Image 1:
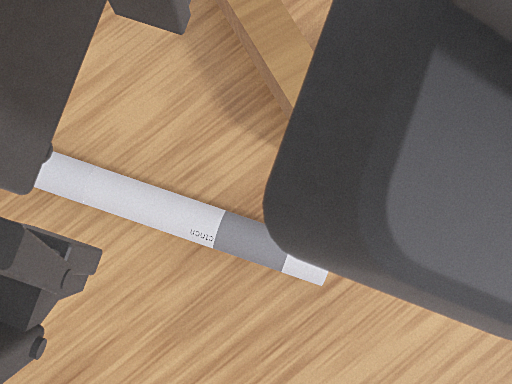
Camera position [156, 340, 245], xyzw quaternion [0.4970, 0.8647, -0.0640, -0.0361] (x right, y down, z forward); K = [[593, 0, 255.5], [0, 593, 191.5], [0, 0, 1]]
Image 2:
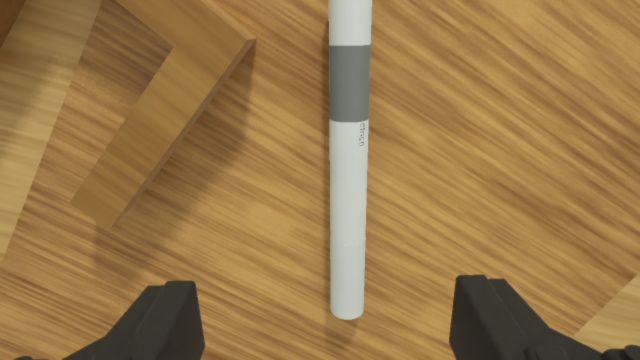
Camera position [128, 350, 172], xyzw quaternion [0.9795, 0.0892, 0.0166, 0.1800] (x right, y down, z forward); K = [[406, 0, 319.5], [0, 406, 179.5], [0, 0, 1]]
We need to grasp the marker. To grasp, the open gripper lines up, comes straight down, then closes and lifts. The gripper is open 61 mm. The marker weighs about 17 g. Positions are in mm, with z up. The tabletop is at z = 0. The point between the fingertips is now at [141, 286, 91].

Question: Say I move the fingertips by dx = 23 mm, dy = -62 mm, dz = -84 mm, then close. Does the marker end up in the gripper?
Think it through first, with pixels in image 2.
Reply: Open fingertips: [284, 309] and [407, 306]
Their height above the table: 7 mm
Way in: clear.
The fingers overlap it by 9 mm from their tips.
Width at the pads: 15 mm
Once gripped, the pads press on it head-on.
Weight: about 17 g
Center of mass: [348, 175], 67 mm horizontally from the middle of where it's gripped
The pads can hold that.
Answer: Yes.

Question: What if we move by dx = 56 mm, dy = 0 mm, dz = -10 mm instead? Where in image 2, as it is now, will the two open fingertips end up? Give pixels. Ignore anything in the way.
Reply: [413, 321] and [636, 316]

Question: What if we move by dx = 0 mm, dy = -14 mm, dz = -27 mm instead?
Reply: [220, 293] and [412, 289]
